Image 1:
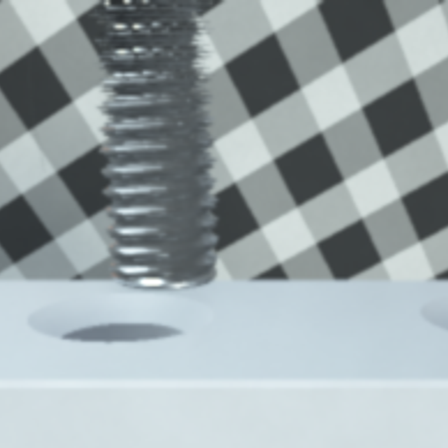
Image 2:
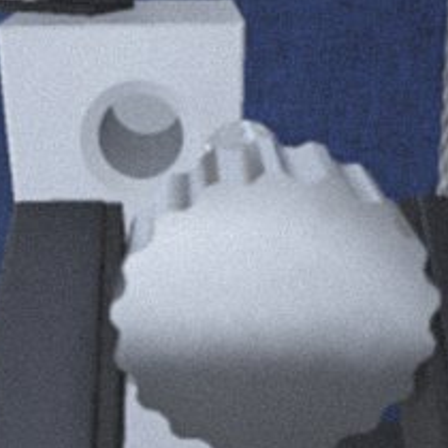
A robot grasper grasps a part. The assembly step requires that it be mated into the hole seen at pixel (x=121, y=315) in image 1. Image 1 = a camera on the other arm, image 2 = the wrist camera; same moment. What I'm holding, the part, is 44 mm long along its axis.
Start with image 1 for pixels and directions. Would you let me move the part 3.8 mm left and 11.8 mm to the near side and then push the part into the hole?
Yes. It's already straight, so go ahead.

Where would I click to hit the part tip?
(164, 277)

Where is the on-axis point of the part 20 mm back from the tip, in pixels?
(152, 16)

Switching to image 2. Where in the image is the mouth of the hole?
(139, 141)

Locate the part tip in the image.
(241, 159)

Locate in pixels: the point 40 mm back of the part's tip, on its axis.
(269, 306)

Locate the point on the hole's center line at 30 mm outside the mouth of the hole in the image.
(125, 230)

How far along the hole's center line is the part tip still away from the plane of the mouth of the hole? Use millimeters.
0.2 mm

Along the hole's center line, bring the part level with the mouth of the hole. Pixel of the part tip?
(240, 159)

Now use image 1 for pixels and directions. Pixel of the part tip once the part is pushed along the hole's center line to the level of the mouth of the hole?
(164, 279)
